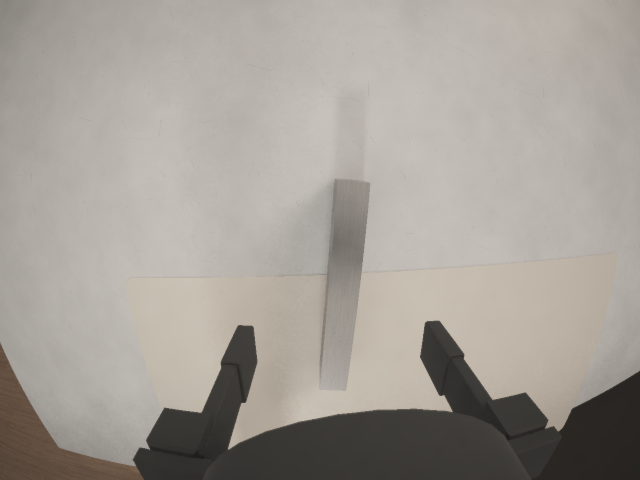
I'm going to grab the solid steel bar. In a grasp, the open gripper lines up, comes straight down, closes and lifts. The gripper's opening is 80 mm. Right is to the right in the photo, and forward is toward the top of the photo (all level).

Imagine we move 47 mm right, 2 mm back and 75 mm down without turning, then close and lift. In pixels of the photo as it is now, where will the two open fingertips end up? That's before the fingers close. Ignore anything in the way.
[343, 290] and [451, 286]

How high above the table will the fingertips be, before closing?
15 mm

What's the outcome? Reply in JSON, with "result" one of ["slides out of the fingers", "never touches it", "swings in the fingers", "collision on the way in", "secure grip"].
{"result": "collision on the way in"}

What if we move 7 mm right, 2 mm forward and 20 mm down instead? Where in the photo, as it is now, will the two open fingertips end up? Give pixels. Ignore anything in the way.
[275, 321] and [424, 317]

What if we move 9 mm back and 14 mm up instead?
[252, 377] and [428, 372]

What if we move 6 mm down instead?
[257, 338] and [418, 334]

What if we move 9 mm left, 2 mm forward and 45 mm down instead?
[253, 302] and [385, 300]

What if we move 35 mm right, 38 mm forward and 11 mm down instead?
[330, 262] and [486, 258]

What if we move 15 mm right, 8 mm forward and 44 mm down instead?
[293, 295] and [425, 291]

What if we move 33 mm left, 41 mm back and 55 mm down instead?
[227, 351] and [343, 352]

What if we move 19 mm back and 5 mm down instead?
[260, 369] and [414, 365]
